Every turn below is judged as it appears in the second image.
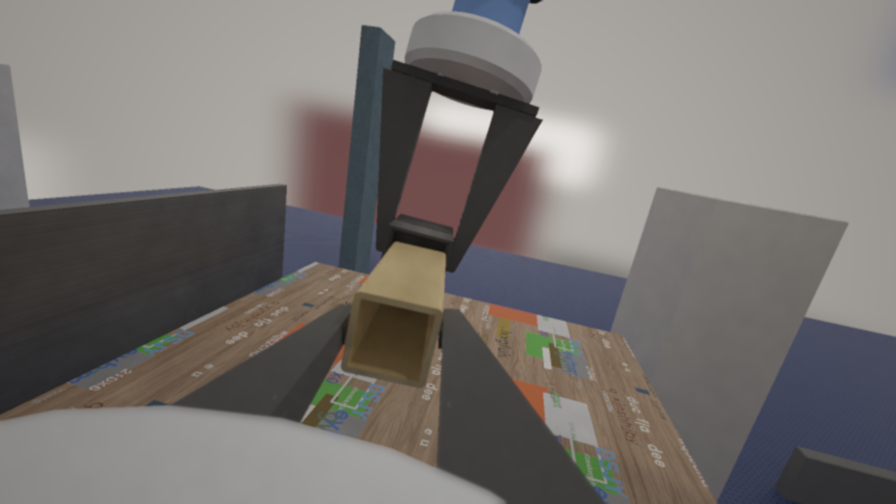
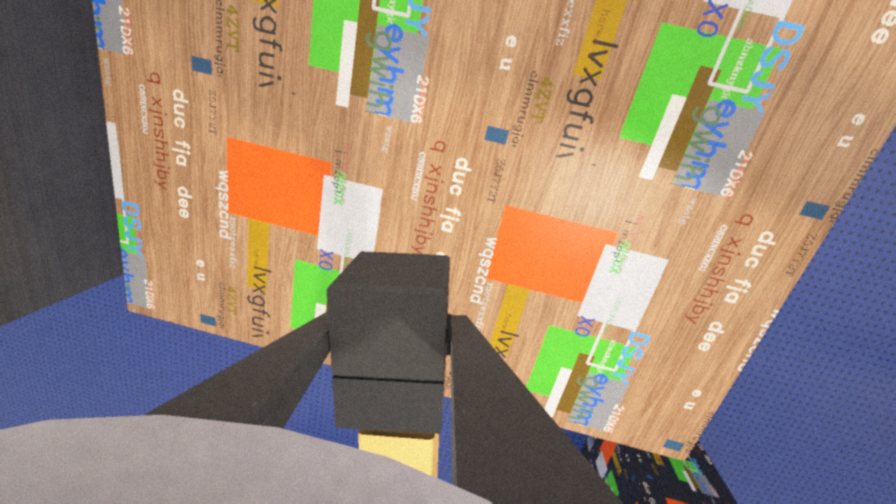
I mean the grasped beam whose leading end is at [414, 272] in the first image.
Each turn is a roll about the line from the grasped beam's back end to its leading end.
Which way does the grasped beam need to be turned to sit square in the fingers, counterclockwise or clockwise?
Clockwise
